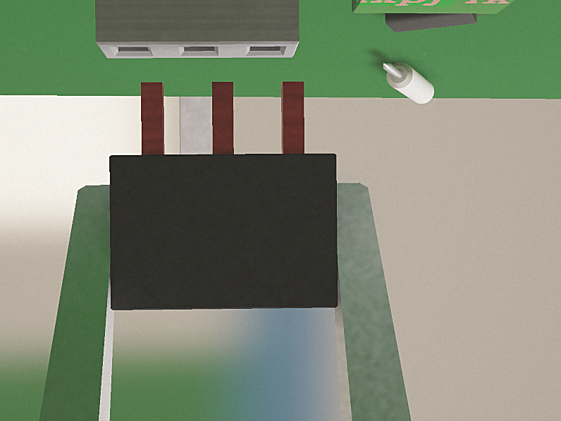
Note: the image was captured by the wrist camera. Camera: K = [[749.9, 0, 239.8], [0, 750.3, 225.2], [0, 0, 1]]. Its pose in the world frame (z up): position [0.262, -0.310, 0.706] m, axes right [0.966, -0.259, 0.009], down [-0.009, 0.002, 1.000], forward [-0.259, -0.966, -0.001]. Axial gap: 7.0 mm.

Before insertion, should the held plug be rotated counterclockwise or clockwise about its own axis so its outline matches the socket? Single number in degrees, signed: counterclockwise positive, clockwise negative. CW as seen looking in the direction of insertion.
0.0

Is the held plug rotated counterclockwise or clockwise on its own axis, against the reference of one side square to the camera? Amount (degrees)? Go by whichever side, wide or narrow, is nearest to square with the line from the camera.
0.0°

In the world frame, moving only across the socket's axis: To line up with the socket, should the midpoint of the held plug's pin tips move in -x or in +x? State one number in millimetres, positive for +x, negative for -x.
-5.8

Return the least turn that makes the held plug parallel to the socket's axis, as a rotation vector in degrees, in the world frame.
[0, 0, 0]

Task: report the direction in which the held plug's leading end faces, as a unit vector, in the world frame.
[0.00, 0.00, -1.00]

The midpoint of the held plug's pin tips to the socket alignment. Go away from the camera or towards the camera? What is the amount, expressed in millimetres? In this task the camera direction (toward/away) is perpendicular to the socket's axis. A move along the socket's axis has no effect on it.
6.3 mm away

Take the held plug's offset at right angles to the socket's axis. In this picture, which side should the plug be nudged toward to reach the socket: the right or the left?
It should be nudged toward the left.

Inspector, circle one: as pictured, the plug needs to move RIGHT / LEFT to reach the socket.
Left

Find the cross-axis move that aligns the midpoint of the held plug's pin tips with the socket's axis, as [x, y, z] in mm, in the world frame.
[-5.8, -4.8, 0.0]

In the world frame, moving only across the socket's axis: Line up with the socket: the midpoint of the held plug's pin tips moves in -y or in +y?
-y
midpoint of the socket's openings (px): (198, 51)
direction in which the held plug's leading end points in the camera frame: [-0.01, -1.00, 0.00]
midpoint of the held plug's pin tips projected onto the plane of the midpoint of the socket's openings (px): (222, 42)
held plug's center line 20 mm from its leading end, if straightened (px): (223, 200)
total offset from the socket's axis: 7.5 mm
